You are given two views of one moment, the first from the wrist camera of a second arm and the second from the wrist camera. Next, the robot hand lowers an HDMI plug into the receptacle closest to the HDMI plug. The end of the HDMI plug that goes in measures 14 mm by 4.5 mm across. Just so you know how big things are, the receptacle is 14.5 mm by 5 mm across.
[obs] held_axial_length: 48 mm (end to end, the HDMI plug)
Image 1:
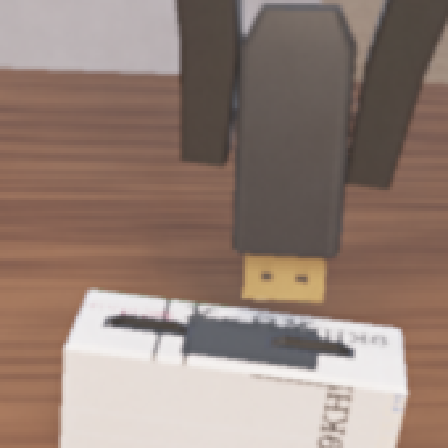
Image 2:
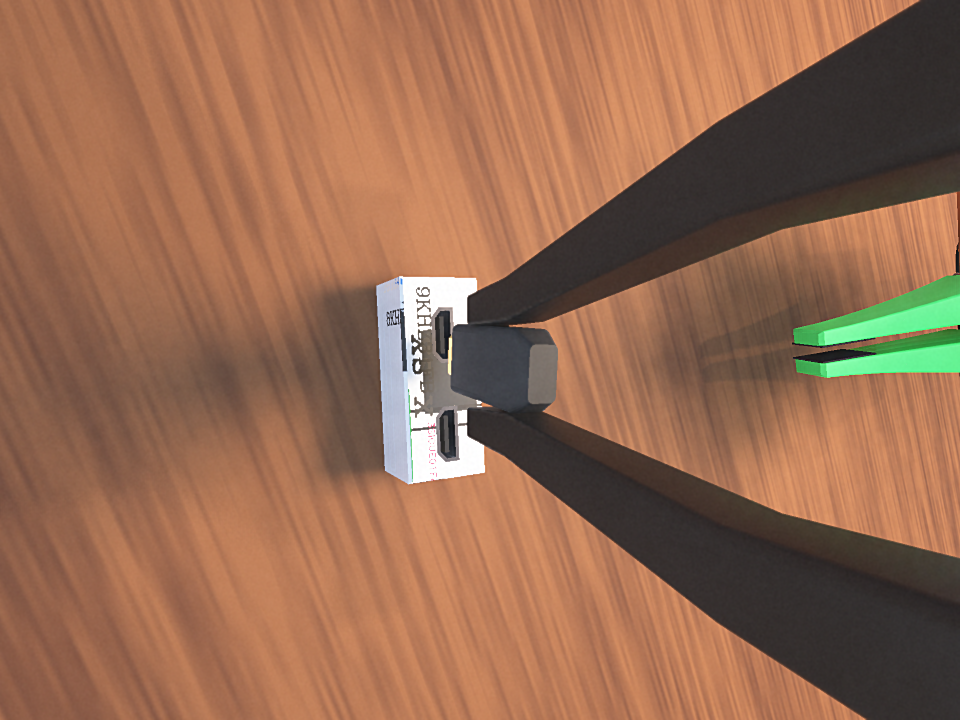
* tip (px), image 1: [283, 296]
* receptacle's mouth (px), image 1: [310, 345]
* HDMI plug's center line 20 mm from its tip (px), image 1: [290, 185]
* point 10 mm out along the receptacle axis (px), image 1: [319, 295]
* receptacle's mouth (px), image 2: [443, 334]
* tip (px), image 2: [455, 355]
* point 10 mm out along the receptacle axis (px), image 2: [456, 333]
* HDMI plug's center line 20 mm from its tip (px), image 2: [485, 361]
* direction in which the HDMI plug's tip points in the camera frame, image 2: [-0.42, -0.09, 0.90]
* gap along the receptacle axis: 8.9 mm
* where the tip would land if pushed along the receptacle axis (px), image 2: [443, 355]
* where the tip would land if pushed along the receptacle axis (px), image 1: [277, 340]

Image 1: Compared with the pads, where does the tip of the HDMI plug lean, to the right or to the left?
right

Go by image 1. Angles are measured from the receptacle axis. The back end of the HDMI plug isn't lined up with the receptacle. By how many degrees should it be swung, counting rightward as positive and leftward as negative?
+5.2°

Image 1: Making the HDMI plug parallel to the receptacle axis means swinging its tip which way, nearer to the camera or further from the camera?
further

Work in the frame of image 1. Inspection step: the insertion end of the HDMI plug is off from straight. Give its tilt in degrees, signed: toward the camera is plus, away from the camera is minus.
2.1°

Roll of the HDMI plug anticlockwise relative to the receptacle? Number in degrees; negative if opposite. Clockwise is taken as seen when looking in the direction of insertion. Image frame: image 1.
-2.8

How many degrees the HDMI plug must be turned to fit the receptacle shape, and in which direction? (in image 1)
2.8° counterclockwise
